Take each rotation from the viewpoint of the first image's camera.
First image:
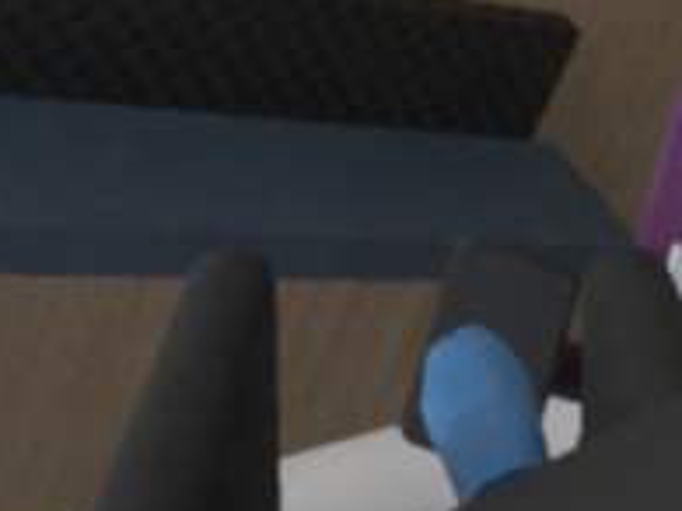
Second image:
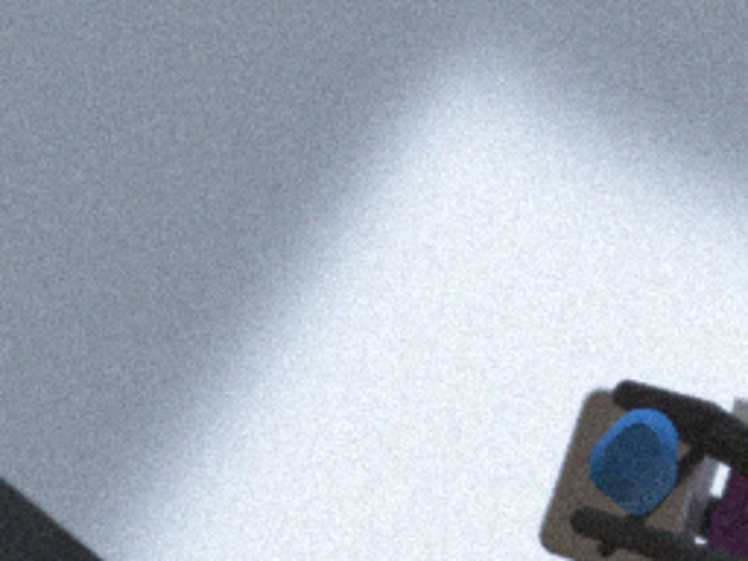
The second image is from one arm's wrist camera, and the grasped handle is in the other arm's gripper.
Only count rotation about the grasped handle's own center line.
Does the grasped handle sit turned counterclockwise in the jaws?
Yes

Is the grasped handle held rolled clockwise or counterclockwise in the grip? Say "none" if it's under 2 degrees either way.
Counterclockwise

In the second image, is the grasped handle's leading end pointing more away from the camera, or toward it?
Toward
